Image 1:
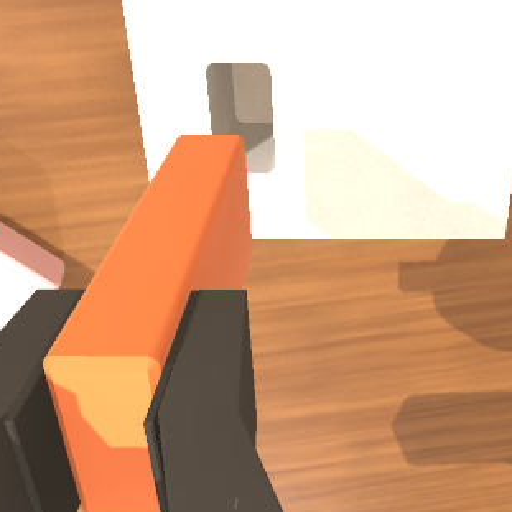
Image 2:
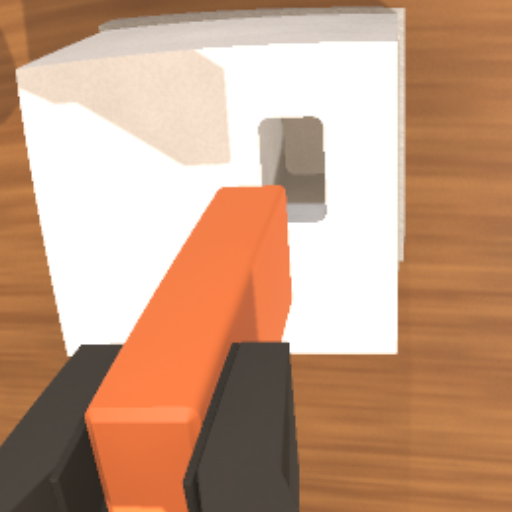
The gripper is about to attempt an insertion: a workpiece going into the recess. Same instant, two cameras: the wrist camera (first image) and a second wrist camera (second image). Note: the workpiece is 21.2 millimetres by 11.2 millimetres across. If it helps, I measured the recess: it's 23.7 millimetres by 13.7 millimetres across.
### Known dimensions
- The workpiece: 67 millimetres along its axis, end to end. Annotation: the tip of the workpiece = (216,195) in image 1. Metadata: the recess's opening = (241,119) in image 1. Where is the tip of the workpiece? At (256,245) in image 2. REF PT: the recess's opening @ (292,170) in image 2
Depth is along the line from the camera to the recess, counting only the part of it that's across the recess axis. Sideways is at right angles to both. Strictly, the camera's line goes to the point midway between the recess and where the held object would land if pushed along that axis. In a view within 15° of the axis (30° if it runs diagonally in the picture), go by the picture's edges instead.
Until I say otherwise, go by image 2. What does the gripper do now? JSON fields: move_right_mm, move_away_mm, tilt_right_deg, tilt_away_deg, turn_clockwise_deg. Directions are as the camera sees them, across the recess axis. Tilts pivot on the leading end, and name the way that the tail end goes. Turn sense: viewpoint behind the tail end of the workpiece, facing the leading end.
{"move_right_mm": 0.8, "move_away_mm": -0.4, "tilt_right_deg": 0, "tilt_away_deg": 0, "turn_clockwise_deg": 0}
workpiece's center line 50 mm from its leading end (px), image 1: (152,357)
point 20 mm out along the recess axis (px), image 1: (229,150)
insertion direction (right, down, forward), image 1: [0.03, -0.58, 0.81]
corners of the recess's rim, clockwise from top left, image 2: (257,118), (323,116), (327,222), (264,223)
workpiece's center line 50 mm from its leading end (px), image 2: (190,409)
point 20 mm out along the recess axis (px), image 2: (280,200)
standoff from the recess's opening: 43 mm
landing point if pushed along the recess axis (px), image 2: (288,171)
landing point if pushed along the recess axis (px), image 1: (246,119)

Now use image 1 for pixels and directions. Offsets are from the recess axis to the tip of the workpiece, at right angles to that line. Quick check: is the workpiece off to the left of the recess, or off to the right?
It's off to the right.

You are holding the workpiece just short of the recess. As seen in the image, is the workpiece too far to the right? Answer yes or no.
Yes
